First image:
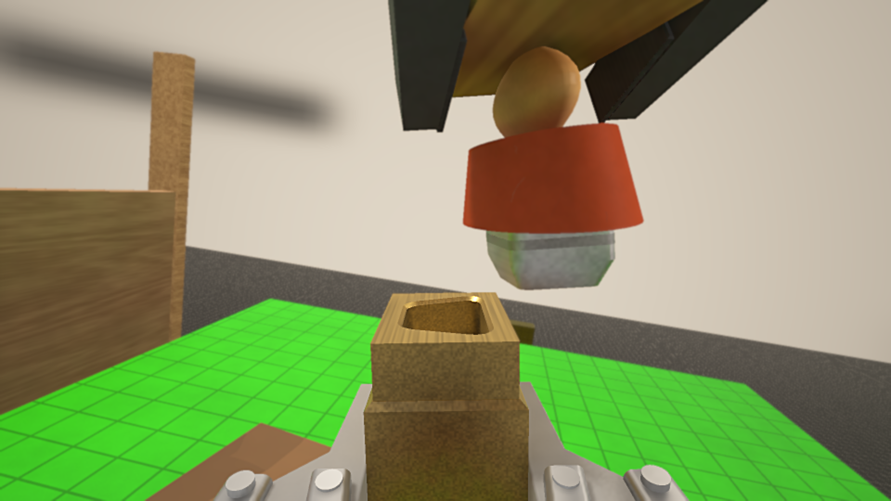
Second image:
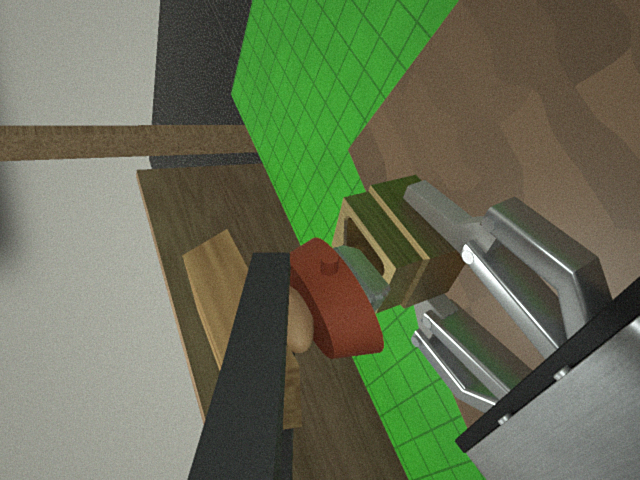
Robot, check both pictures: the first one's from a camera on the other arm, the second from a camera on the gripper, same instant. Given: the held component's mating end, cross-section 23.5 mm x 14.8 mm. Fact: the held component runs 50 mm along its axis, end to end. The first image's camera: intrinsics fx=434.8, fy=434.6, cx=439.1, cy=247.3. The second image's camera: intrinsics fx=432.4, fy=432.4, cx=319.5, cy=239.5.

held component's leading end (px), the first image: [541, 278]
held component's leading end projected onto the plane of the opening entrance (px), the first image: [540, 346]
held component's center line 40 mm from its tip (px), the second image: [246, 326]
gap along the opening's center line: 12.1 mm

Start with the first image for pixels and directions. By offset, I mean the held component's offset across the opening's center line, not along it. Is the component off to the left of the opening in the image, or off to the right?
It's off to the right.

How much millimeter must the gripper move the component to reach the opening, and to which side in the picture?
18.5 mm to the left
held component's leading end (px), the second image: [371, 279]
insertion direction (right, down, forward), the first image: [0.02, 0.99, 0.15]
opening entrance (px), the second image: [359, 255]
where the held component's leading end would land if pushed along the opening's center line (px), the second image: [403, 269]
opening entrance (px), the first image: [444, 313]
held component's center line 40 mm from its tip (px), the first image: [525, 28]
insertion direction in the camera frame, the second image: [0.88, -0.24, 0.40]

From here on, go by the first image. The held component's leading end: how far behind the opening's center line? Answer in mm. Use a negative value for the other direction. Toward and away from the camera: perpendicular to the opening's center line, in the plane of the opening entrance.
-18.8

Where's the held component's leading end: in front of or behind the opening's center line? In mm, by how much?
in front, 18.8 mm
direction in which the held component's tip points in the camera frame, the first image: [0.09, 0.99, 0.14]

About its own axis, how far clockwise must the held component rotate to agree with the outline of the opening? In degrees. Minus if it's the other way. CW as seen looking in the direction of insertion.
10

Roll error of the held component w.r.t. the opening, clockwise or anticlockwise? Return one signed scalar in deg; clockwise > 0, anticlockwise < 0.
-10

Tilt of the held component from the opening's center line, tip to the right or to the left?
right

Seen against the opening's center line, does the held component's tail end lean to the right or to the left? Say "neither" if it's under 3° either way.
left
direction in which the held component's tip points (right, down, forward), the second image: [0.90, -0.29, 0.34]

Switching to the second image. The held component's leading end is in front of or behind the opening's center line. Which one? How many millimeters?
in front, 24.9 mm
